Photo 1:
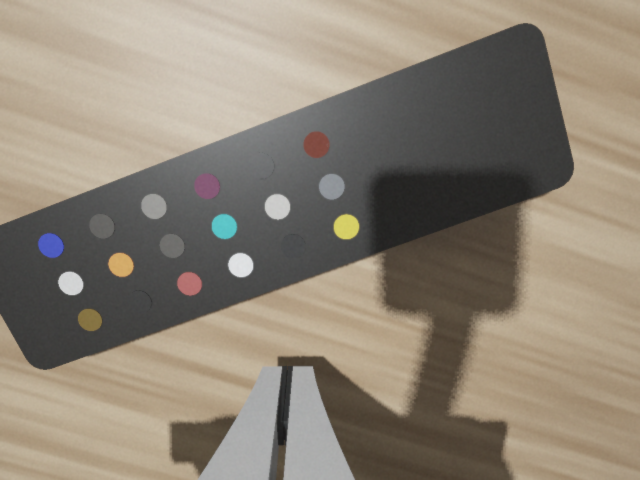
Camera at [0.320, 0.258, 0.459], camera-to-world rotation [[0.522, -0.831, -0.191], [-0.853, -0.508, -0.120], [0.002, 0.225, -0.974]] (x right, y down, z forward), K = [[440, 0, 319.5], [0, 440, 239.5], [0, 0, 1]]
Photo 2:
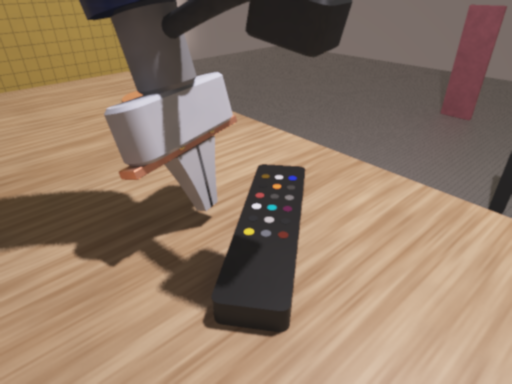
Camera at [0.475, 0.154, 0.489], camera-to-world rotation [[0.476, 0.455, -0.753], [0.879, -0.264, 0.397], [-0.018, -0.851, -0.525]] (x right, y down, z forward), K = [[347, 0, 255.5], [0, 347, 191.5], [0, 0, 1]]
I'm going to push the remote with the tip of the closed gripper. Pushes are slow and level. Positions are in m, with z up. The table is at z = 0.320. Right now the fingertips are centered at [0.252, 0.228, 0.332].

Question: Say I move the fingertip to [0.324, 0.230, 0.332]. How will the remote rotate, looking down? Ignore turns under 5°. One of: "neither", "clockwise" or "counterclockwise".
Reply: counterclockwise

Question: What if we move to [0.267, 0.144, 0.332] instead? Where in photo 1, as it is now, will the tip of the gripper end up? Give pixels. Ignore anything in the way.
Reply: [527, 459]

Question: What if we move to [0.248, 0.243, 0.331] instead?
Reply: [242, 360]
